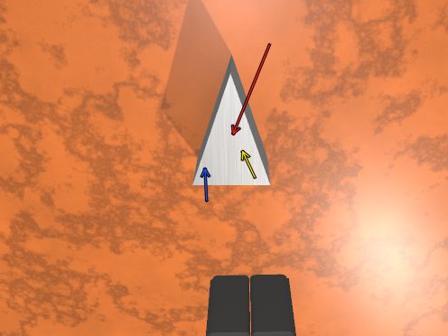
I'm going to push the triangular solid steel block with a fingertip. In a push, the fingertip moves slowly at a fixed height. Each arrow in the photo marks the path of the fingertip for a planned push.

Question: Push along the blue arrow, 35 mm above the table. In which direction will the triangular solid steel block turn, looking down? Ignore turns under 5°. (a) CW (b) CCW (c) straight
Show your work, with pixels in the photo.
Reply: The push goes from [206, 200] to [204, 169].
In the photo, it goes mostly up.
The center of mass is at [231, 138]. Projected to the push's height, it's at [231, 148].
The push's line passes left of the center of mass.
Pushing up, left of the center of mass, turns it clockwise.
Answer: a
